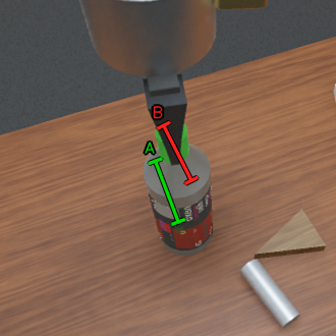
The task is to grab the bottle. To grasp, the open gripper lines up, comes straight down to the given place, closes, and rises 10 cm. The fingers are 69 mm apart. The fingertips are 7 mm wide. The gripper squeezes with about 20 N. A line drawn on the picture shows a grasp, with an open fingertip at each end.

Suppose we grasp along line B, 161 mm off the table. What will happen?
It's held firmly, and lifts cleanly.
